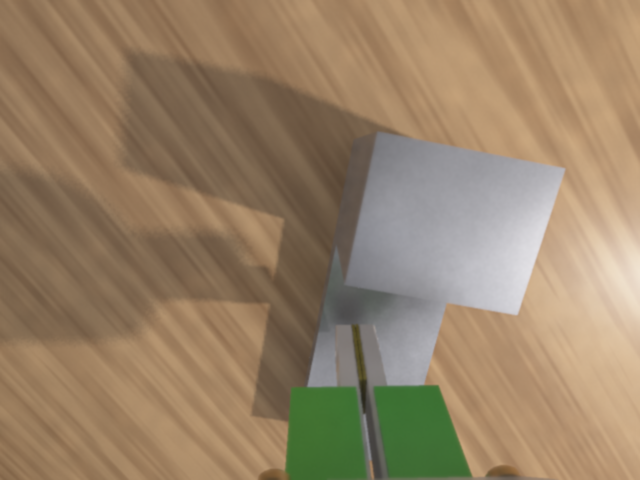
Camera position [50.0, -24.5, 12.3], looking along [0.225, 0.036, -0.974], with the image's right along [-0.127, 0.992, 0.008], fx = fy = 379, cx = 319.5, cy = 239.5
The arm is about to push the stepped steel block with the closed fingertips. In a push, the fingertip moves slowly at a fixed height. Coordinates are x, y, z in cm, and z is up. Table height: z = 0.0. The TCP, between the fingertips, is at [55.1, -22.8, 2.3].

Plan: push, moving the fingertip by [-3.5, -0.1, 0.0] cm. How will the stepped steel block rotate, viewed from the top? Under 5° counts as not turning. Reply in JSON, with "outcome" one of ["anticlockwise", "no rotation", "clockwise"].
{"outcome": "clockwise"}

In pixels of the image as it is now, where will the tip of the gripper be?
[371, 222]

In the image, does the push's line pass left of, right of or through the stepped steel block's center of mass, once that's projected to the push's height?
Left of it

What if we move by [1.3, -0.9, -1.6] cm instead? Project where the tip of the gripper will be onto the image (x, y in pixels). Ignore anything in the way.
[316, 348]
